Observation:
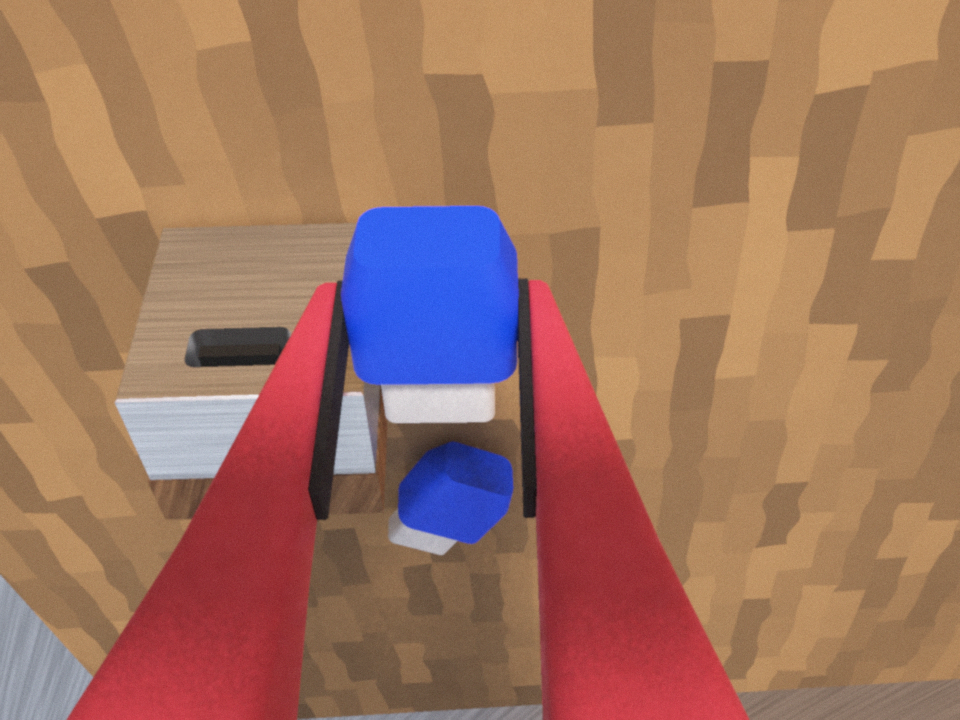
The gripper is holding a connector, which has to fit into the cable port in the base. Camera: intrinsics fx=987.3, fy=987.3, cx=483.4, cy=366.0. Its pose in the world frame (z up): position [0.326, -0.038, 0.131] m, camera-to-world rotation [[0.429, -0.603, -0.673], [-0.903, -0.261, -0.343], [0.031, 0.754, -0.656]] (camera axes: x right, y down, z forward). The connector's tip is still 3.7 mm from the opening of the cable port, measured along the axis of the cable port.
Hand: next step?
Move the connector 27.3 mm left and 21.1 mm away from the camera. Then push it straight in.

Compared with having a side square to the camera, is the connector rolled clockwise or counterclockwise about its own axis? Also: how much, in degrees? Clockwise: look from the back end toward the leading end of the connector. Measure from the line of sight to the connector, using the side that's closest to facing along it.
clockwise, 5 degrees

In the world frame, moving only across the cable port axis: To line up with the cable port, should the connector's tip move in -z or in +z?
-z

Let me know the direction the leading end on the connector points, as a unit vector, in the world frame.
[-0.90, -0.44, 0.00]

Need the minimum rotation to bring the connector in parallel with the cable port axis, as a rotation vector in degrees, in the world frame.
[0, 0, 0]
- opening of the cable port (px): (238, 346)
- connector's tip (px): (440, 402)
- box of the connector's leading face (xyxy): [384, 381, 495, 424]
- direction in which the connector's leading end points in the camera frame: [0.02, 0.66, 0.75]
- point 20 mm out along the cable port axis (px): (209, 248)
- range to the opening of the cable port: 15.5 cm
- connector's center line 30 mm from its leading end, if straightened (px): (430, 241)
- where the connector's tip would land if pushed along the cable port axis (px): (441, 418)
